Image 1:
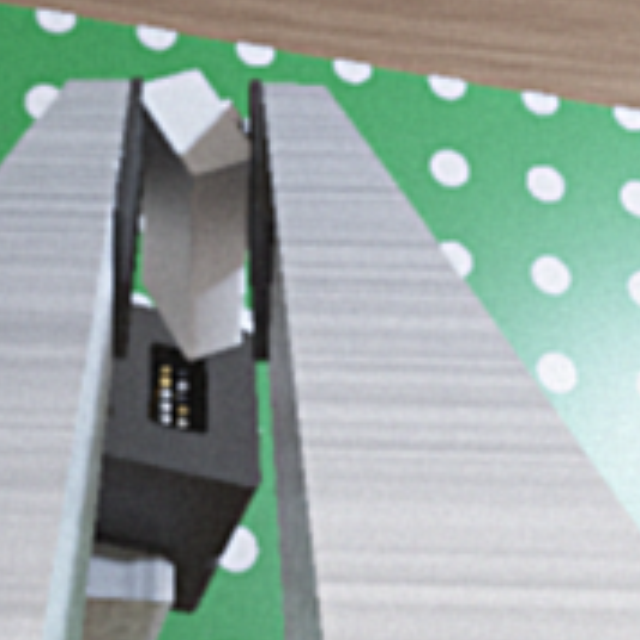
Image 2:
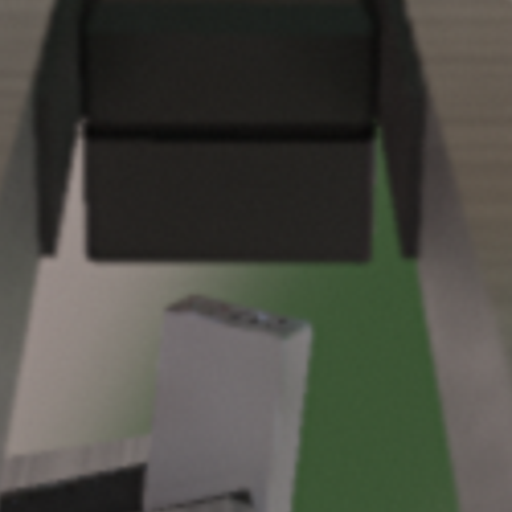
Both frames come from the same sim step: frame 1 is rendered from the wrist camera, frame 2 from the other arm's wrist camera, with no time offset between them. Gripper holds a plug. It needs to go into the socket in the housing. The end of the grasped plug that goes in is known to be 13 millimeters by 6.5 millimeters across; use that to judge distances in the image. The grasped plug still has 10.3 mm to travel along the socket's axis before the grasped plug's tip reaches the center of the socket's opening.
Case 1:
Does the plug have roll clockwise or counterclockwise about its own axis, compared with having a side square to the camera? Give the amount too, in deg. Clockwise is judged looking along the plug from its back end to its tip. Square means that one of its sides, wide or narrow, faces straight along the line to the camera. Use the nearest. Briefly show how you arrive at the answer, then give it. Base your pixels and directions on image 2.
Across its tip, its midline runs from (177, 299) to (301, 329)
Square to the camera, that would run from (170, 305) to (306, 322)
So it's rolled about 22° counterclockwise
So: counterclockwise, 22 degrees
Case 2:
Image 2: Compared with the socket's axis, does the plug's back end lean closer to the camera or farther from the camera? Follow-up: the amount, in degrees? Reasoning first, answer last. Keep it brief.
Tip at (238, 314)
10 mm back along its center line: (226, 415)
If it were straight, that would be at (238, 401)
The difference has a component of 18.2 px closer to the camera
At about 6.29 px/mm, that's 18.2 / 6.29 = 2.9 mm
Its back end leans asin(2.9 / 10) = 17° that way, so its tip points farther from the camera
So: closer, 17 degrees
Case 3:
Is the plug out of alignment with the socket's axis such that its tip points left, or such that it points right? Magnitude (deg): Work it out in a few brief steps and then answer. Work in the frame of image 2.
Tip at (238, 314)
10 mm back along its center line: (226, 415)
If it were straight, that would be at (238, 401)
The difference has a component of 11.1 px left
At about 10.4 px/mm, that's 11.1 / 10.4 = 1.1 mm
Its back end leans asin(1.1 / 10) = 6° that way, so its tip points right
So: right, 6 degrees
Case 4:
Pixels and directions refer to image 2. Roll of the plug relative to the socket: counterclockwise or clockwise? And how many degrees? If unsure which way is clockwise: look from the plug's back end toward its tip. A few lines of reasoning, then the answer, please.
Across its tip, its midline runs from (177, 299) to (301, 329)
Matched to the socket, that would run from (170, 307) to (306, 321)
So it's rolled about 25° counterclockwise
So: counterclockwise, 25 degrees
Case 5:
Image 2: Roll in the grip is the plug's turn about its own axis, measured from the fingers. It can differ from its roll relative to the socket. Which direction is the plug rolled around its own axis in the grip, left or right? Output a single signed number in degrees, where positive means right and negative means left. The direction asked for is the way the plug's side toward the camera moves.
-25
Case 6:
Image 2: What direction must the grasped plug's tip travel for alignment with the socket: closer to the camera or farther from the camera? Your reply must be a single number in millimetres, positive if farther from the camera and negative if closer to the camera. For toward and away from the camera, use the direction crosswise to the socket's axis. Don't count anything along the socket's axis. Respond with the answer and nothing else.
1.9
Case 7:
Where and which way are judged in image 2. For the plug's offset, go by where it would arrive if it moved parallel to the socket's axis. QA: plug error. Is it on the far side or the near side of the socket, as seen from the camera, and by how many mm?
Near side, 1.9 mm
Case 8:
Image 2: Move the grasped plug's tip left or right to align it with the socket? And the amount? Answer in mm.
left, 1.0 mm
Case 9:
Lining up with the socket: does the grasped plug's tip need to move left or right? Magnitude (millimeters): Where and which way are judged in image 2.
left, 1.0 mm
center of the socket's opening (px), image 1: (178, 386)
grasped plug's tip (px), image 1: (190, 312)
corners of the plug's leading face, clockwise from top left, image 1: (140, 282), (193, 265), (242, 344), (188, 362)
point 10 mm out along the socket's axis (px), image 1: (206, 324)
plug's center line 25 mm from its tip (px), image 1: (194, 143)
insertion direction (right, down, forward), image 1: [-0.30, 0.77, 0.56]
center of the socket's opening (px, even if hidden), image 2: (228, 209)
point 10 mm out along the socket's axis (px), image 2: (228, 300)
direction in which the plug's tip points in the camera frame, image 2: [0.11, -0.99, -0.12]
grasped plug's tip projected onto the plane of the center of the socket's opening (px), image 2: (239, 219)
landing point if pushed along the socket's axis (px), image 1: (163, 377)
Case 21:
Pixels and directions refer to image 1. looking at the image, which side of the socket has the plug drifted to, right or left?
left
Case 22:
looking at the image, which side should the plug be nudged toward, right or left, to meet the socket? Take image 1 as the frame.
right
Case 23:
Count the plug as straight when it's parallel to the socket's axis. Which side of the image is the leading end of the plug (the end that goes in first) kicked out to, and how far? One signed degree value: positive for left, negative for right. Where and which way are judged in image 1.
-15°
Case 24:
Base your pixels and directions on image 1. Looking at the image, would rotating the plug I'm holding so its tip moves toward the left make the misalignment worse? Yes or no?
No
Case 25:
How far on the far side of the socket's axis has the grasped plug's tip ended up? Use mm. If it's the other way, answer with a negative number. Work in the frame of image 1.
0.4
